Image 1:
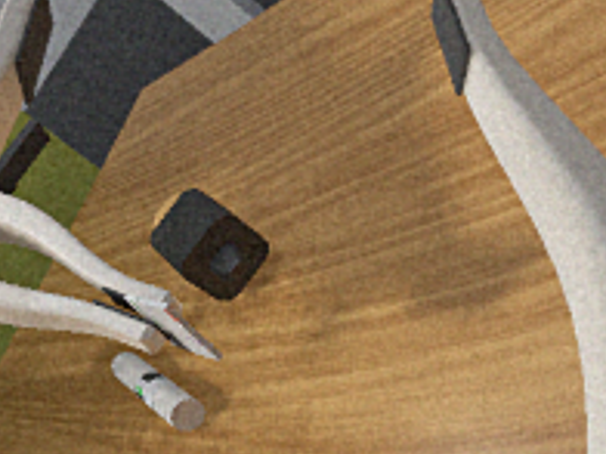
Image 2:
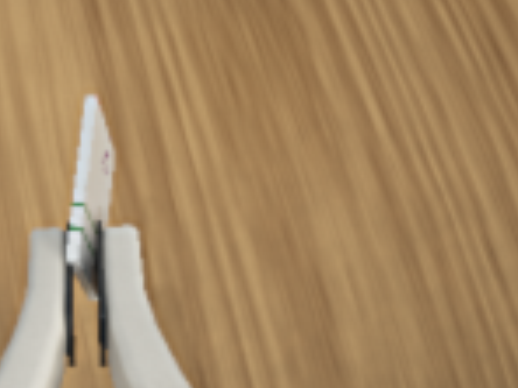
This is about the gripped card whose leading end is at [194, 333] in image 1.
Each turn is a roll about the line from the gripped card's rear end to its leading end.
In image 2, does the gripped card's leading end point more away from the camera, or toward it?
away
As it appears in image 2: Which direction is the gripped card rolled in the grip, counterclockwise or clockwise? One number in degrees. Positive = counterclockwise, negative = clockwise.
9
